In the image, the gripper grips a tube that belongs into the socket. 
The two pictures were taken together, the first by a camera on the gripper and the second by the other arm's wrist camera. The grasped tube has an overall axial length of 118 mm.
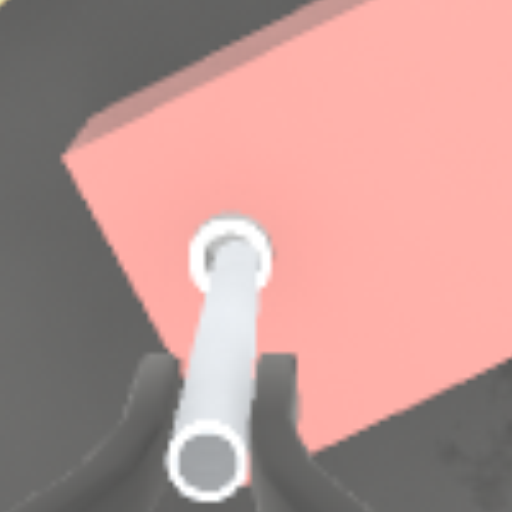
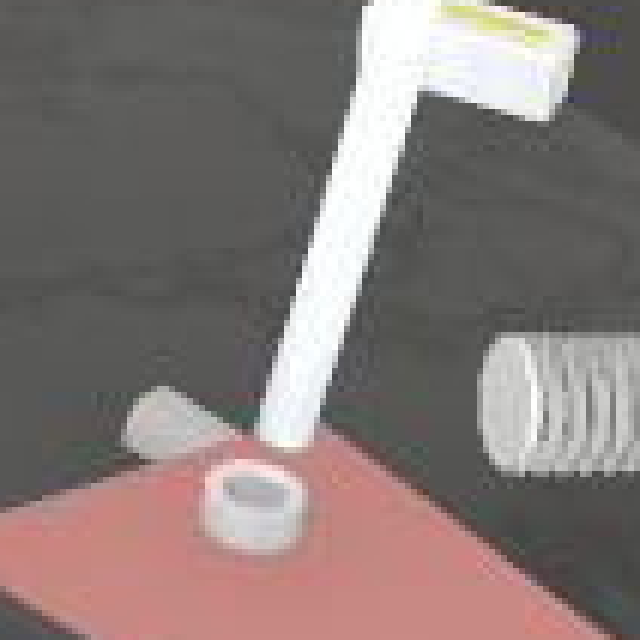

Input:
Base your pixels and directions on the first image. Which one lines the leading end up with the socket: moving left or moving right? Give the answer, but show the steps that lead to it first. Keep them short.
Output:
Leading end at [237, 263], socket at [230, 260]
Gap along the axis ≈ 8.0 mm
Pushed straight in, it lands at [239, 250]
Its miss has a component of 9.6 px right
Scale that way ≈ 7.3 px/mm
Offset = 9.6 / 7.3 = 1.3 mm
So: Left
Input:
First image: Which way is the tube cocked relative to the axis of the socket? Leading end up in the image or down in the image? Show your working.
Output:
Leading end at [237, 263]
50 mm back along its center line: [228, 322]
If it were straight, that would be at [217, 366]
The difference has a component of 44.1 px up in the image
At about 8.86 px/mm, that's 44.1 / 8.86 = 5.0 mm
Its tail end leans asin(5.0 / 50) = 6° that way, so its leading end points down in the image
So: Down
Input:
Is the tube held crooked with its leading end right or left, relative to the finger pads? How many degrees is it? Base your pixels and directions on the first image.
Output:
Left, 2°
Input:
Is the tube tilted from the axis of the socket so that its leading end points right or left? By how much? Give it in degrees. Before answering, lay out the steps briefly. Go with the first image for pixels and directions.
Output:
Leading end at [237, 263]
50 mm back along its center line: [228, 322]
If it were straight, that would be at [217, 366]
The difference has a component of 11.4 px right
At about 9.17 px/mm, that's 11.4 / 9.17 = 1.2 mm
Its tail end leans asin(1.2 / 50) = 1° that way, so its leading end points left
So: Left, 1°
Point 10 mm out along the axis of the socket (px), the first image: [226, 277]
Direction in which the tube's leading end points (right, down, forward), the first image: [-0.04, -0.22, 0.97]
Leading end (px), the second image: [282, 433]
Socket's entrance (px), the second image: [256, 488]
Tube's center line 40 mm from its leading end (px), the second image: [382, 103]
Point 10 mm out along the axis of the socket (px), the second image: [270, 411]
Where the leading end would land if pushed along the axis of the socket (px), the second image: [271, 494]
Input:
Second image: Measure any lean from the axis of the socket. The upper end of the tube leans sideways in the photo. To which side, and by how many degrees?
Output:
Right, 6°
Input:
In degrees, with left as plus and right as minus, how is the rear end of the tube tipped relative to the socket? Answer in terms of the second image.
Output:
-6°
